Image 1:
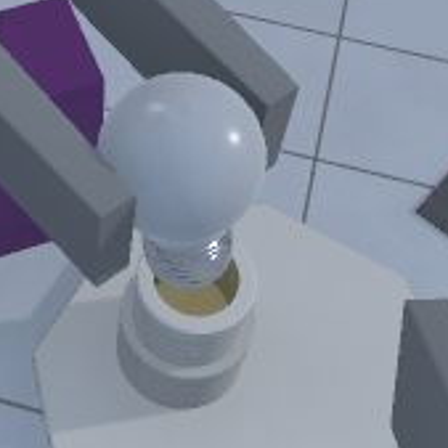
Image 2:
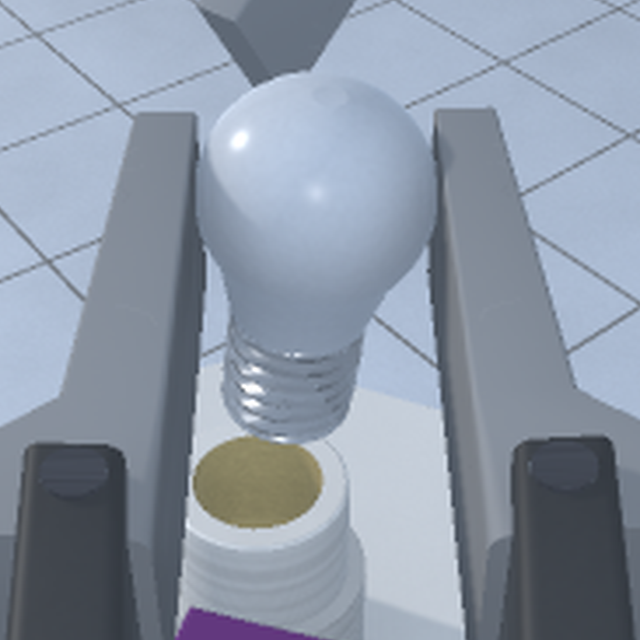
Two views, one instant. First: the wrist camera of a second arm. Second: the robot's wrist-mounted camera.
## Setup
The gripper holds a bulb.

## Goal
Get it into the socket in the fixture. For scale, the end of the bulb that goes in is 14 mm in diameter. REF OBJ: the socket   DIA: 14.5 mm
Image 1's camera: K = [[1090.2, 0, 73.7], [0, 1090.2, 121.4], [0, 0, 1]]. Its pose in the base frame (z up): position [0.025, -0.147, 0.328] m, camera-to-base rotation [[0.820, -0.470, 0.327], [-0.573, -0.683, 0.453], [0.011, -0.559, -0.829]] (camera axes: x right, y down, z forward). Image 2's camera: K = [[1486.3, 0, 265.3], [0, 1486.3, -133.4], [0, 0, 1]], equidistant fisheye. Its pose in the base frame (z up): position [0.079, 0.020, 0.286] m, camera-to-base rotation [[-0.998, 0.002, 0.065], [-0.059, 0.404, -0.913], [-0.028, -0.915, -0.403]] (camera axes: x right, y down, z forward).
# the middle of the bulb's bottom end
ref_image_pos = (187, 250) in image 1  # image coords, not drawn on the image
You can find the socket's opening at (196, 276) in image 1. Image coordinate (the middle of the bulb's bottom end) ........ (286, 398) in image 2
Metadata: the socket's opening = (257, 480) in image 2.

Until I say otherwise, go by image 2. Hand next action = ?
Swing the bulb's tail end 7 degrees left and 4 degrees away from the camera, pivoting on its leading end. Shift the bulb 3 mm left. Then push it straight in.
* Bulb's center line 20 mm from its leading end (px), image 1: (183, 188)
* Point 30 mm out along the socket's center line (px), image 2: (248, 276)
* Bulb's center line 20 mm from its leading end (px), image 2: (306, 261)
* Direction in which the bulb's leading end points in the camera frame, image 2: [-0.09, 0.88, 0.46]
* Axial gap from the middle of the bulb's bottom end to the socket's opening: 13 mm
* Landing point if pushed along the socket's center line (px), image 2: (288, 481)
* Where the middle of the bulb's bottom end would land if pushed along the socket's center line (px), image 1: (180, 286)
